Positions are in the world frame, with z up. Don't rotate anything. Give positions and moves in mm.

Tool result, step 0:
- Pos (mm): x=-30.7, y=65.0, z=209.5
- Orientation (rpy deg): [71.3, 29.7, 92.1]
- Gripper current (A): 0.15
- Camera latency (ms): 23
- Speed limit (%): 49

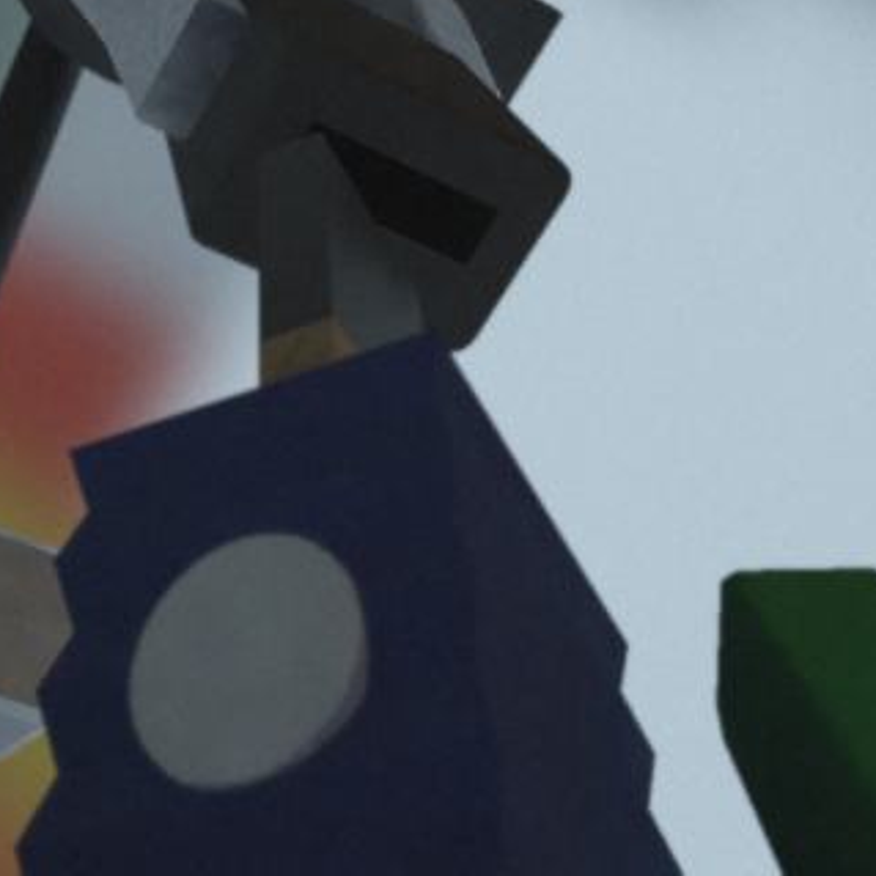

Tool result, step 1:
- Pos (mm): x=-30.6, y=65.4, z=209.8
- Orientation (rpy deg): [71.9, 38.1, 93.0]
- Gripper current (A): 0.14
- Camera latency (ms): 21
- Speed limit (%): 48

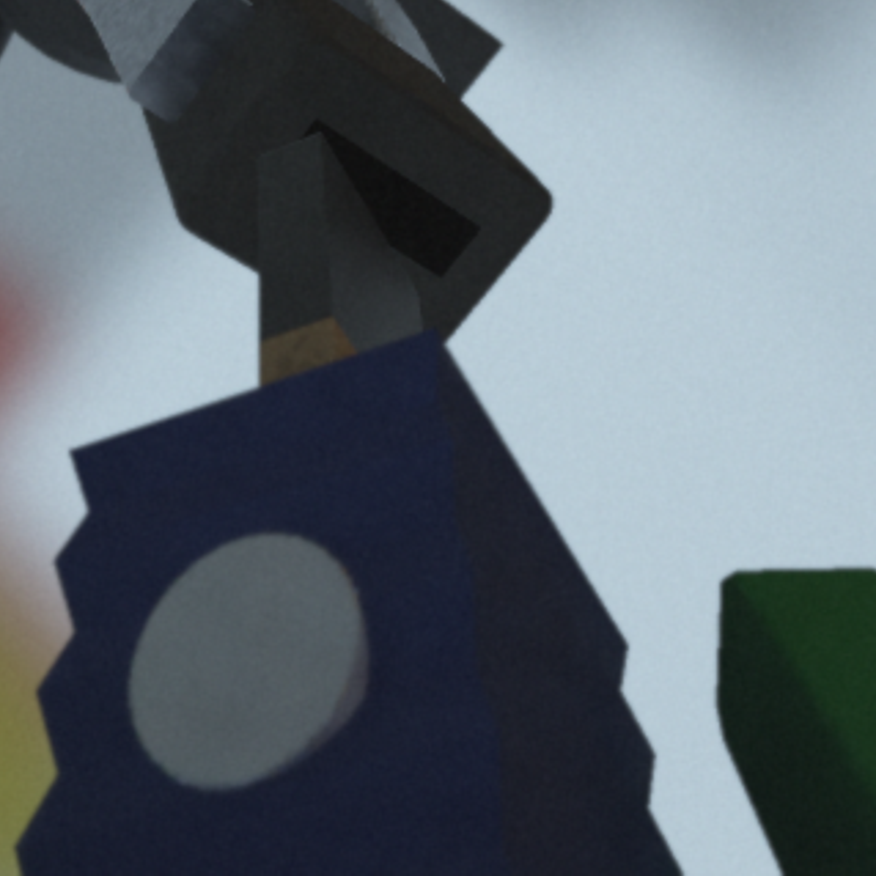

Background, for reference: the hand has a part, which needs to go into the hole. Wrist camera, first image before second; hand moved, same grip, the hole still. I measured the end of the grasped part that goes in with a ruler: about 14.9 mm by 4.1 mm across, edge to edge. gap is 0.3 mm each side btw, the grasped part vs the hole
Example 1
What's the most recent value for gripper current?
0.14 A
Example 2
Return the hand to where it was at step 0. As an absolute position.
x=-30.7, y=65.0, z=209.5
